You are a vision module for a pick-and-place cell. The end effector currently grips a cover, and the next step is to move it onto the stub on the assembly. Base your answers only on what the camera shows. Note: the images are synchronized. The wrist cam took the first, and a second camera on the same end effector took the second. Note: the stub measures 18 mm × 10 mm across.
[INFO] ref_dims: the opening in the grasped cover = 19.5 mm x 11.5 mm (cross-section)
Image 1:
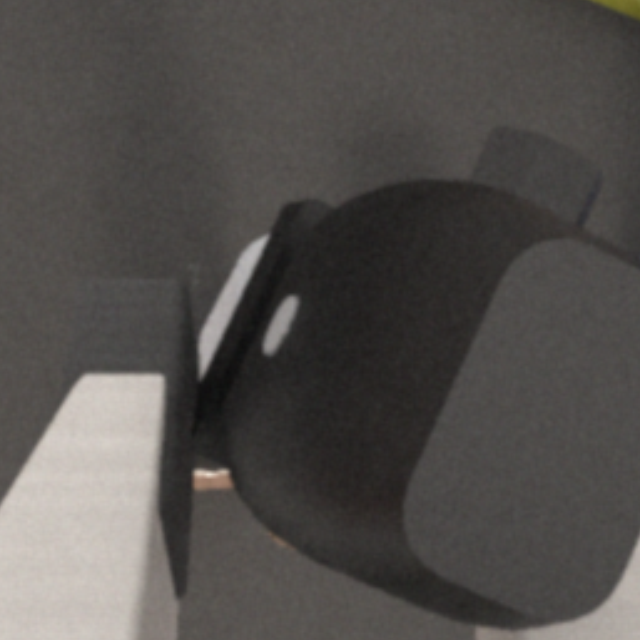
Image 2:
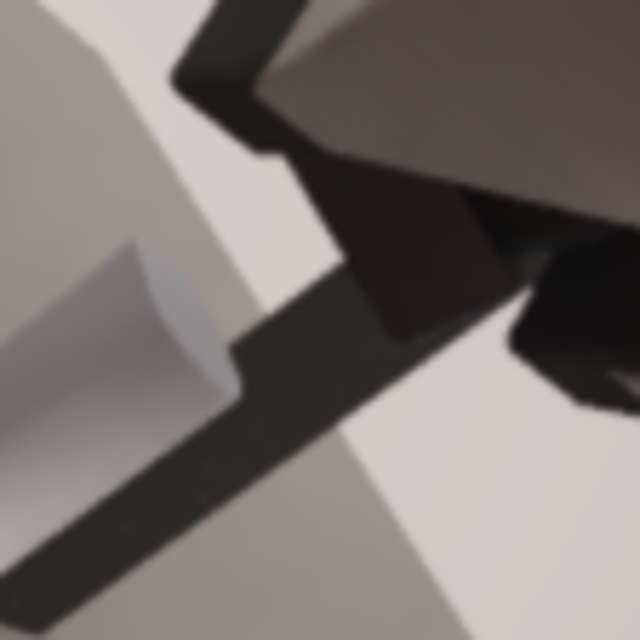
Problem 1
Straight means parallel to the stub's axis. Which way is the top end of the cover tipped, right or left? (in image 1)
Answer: It's tipped right.

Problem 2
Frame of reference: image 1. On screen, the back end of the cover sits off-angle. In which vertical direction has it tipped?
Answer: Down

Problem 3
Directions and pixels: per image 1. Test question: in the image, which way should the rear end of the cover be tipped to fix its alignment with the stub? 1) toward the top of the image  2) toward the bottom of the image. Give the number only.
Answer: 1

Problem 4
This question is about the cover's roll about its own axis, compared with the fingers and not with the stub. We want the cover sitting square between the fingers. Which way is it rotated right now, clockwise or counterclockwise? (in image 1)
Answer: Right now it's rotated clockwise, by 26°.

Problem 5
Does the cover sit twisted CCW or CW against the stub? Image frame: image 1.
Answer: It sits twisted 27° CW.

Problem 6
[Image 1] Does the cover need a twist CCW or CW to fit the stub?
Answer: It needs a 27° twist CCW.

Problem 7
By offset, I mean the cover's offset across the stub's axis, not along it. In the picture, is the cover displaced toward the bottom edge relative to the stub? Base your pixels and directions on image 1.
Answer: Yes
